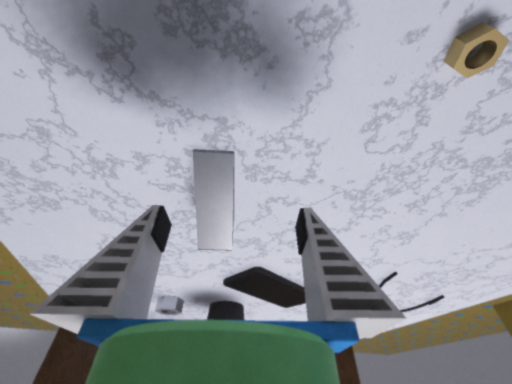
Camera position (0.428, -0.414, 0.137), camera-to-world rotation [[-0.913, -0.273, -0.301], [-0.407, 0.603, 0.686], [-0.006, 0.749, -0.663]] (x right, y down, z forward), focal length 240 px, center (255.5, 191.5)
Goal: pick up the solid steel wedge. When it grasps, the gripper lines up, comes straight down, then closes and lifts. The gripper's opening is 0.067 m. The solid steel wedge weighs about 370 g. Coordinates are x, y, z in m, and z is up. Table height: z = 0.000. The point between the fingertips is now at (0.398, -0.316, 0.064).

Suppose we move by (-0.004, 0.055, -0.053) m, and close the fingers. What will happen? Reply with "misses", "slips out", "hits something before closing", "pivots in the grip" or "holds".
holds
